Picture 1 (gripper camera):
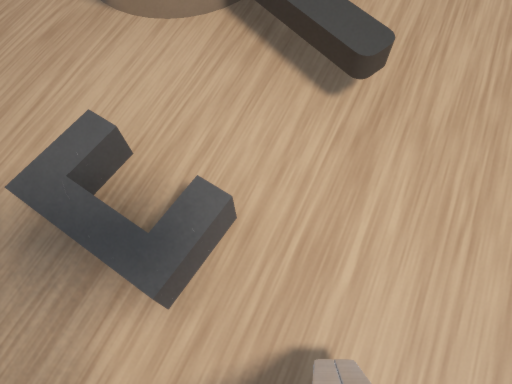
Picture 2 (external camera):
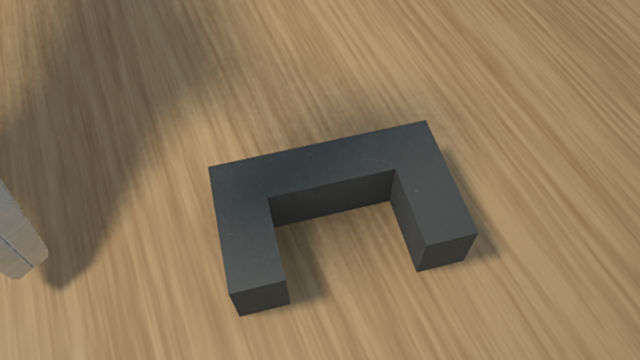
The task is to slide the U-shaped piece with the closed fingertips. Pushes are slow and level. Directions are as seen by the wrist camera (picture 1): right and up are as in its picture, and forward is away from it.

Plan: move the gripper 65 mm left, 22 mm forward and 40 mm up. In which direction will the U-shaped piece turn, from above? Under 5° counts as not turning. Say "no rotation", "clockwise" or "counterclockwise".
no rotation

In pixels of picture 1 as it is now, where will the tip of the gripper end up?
[161, 242]
